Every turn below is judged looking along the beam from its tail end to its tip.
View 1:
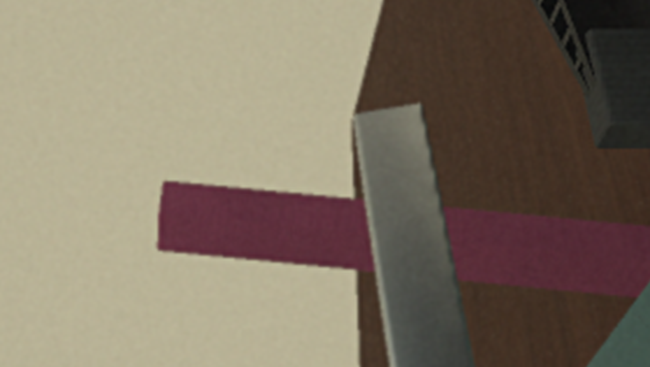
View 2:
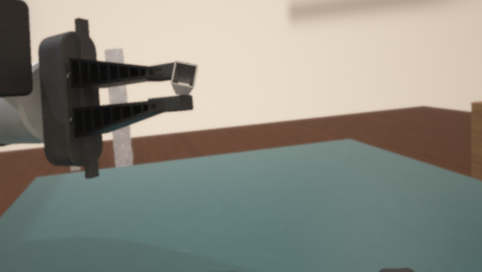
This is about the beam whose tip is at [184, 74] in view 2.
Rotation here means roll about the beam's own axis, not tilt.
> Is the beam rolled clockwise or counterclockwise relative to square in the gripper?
Counterclockwise
